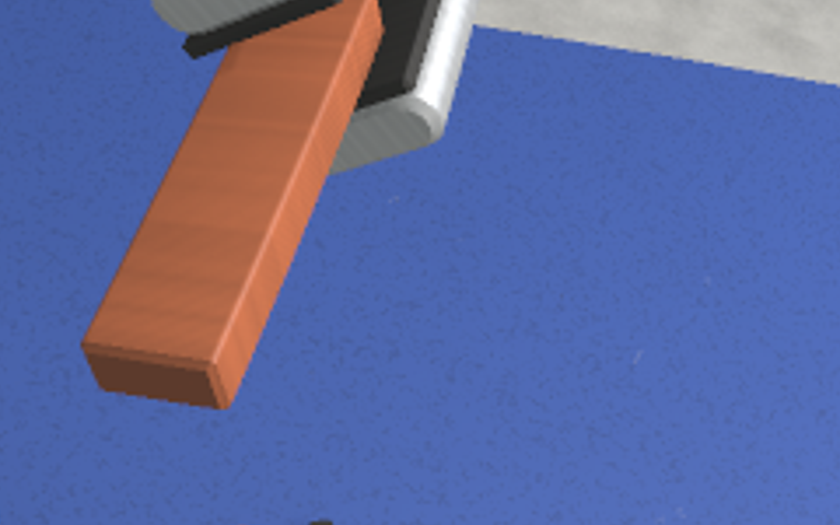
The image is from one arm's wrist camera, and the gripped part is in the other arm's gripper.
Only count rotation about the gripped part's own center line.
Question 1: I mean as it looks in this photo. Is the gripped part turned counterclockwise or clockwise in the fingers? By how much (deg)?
clockwise, 25 deg
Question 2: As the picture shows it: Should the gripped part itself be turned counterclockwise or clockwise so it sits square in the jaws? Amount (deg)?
counterclockwise, 25 deg
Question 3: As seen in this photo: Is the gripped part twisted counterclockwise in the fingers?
no
